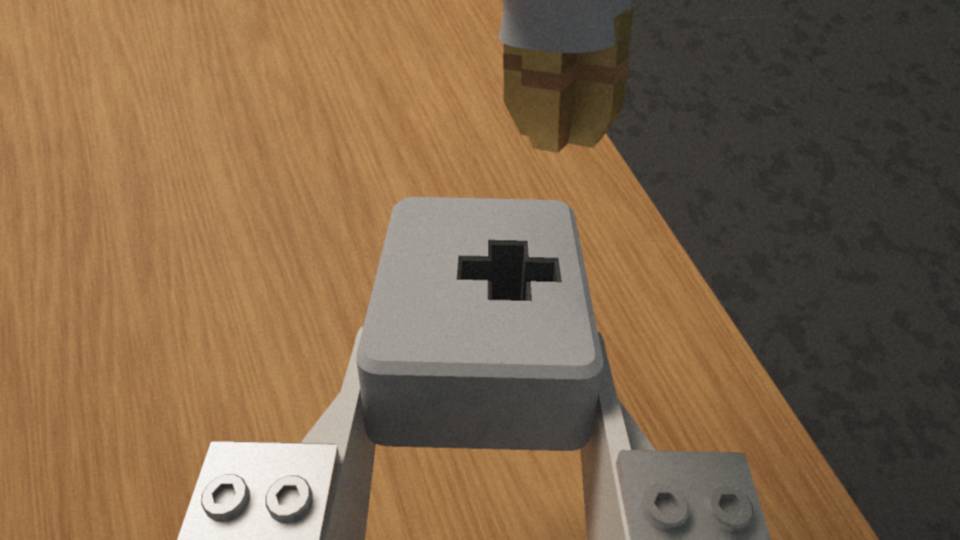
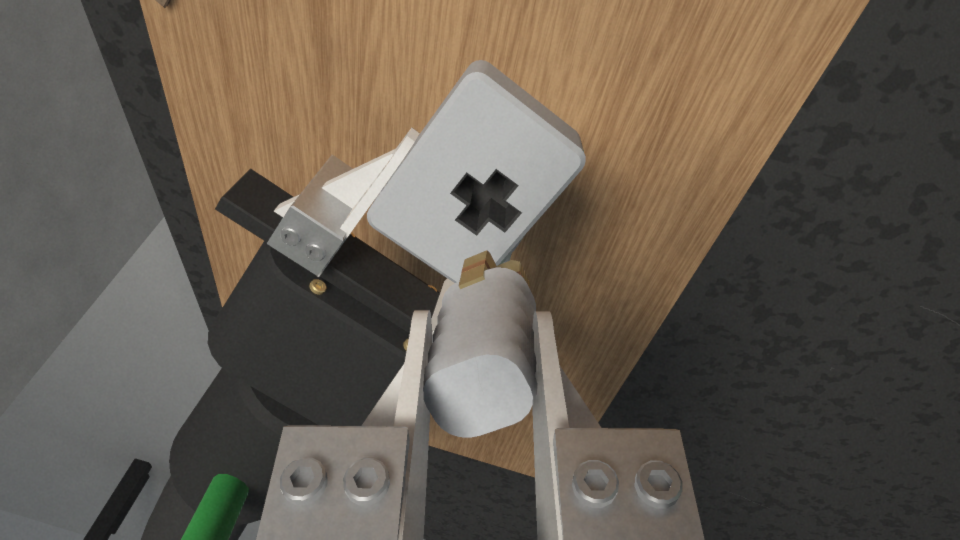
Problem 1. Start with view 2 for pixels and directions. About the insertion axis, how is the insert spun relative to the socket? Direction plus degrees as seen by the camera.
CW 27°
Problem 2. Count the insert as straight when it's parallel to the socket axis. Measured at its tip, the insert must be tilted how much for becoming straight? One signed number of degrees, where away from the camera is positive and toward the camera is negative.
-3°
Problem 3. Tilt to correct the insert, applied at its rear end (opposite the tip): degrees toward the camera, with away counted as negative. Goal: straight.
-3°
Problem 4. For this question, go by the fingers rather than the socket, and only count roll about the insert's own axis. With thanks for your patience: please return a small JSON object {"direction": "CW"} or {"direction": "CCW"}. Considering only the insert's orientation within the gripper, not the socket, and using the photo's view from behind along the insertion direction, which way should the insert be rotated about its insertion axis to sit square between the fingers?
{"direction": "CW"}
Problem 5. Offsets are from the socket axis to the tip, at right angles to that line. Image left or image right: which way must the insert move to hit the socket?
Image left
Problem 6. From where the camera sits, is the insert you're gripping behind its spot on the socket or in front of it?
Behind
